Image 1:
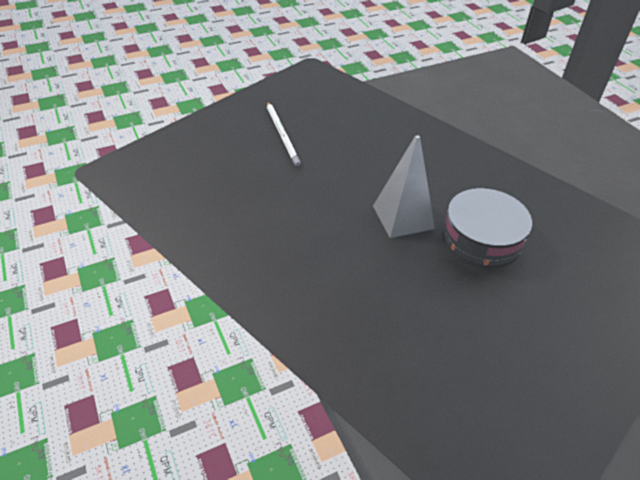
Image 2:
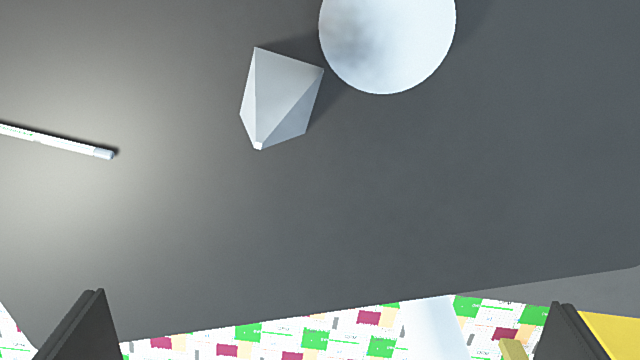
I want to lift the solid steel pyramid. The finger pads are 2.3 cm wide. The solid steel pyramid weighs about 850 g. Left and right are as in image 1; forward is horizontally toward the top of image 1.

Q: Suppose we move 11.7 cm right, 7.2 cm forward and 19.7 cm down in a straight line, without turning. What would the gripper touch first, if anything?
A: Nothing
